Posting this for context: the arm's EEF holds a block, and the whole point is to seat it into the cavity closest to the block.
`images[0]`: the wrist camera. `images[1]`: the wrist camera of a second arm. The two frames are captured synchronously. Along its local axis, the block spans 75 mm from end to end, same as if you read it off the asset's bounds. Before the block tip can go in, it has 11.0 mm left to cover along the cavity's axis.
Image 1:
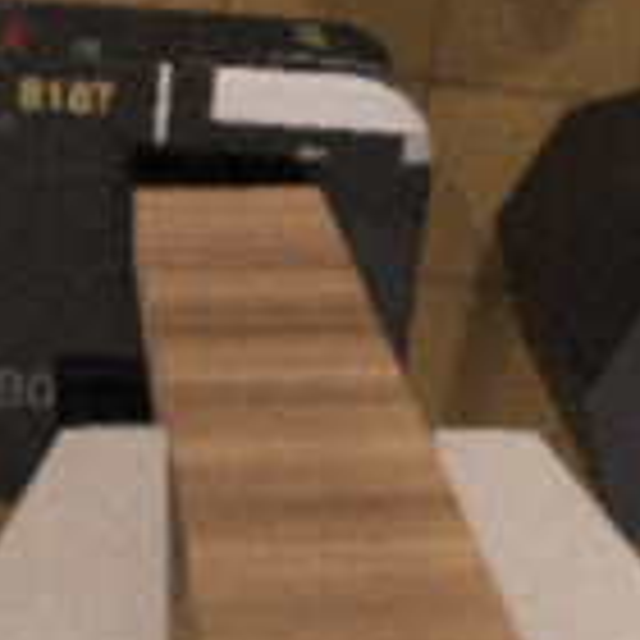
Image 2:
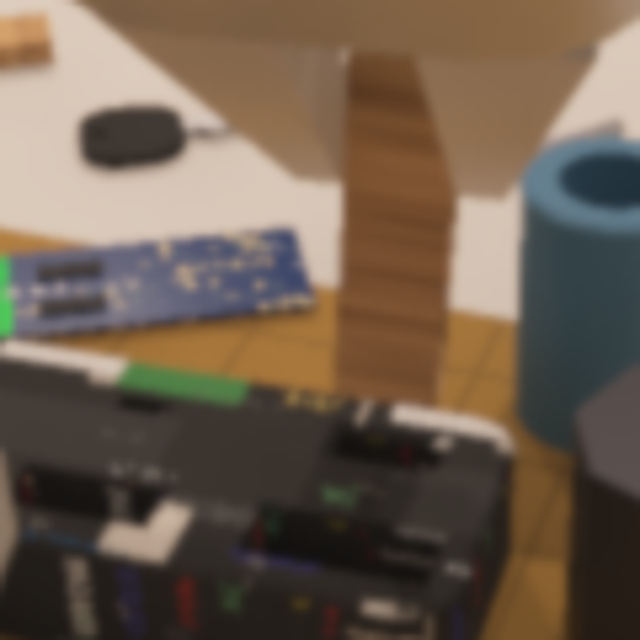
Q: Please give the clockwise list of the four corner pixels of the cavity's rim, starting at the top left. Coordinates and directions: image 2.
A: (340, 425), (444, 442), (433, 469), (327, 451)

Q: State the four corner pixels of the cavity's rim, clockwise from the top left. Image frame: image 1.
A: (132, 149), (315, 162), (308, 232), (127, 219)

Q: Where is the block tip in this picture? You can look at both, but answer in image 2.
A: (387, 392)

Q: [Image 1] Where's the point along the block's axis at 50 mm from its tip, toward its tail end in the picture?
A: (302, 491)

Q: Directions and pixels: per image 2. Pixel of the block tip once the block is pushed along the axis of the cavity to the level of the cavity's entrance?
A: (388, 442)

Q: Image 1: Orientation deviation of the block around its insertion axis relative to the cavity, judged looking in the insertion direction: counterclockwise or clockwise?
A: counterclockwise

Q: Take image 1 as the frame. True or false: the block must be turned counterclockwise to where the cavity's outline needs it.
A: False

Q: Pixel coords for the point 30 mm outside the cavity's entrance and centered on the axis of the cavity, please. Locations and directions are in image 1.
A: (232, 312)

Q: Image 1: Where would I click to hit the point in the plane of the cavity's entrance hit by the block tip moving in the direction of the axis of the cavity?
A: (221, 180)

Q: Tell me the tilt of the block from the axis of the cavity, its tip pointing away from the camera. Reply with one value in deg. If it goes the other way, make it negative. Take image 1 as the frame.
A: -1

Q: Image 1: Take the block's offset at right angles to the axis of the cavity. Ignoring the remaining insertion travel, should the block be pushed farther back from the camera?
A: Yes.

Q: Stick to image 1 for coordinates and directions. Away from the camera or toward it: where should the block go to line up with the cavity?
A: Away from it

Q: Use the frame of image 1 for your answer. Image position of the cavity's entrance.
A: (220, 191)

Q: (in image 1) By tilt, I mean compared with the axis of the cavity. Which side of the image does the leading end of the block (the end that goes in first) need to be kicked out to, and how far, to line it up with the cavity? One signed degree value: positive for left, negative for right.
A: -4°

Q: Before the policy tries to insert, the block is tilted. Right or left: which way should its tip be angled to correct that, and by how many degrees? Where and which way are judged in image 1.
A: Right, 4 degrees

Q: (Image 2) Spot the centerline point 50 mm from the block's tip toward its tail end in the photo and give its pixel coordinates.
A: (404, 138)

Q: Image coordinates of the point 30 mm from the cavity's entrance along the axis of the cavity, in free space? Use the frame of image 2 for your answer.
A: (384, 303)

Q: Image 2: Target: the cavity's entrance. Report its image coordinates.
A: (386, 447)

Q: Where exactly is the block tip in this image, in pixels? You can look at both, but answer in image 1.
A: (225, 219)

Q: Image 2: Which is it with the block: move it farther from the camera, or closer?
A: Move it closer to the camera, 1.1 mm.

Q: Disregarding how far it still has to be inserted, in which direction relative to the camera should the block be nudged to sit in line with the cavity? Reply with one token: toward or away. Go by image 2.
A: toward
